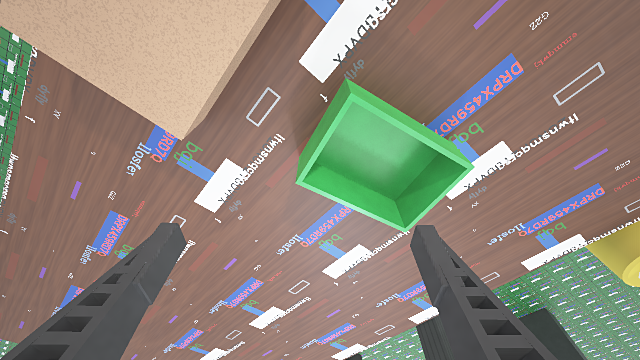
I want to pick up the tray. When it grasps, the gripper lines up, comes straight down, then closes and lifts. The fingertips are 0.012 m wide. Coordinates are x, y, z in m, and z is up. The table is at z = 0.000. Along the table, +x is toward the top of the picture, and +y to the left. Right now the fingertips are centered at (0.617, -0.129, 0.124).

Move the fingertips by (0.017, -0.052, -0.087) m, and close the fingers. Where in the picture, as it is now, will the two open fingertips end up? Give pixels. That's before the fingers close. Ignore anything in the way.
(301, 129) and (452, 130)

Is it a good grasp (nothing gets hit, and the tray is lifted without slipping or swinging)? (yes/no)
no
